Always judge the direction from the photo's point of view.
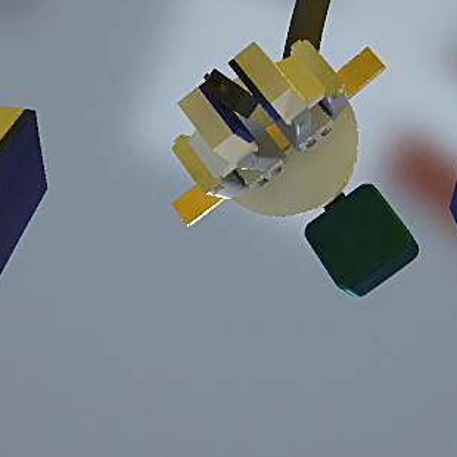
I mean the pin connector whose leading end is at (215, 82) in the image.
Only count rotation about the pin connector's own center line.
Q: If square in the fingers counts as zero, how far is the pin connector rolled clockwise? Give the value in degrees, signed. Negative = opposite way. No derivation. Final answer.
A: -16
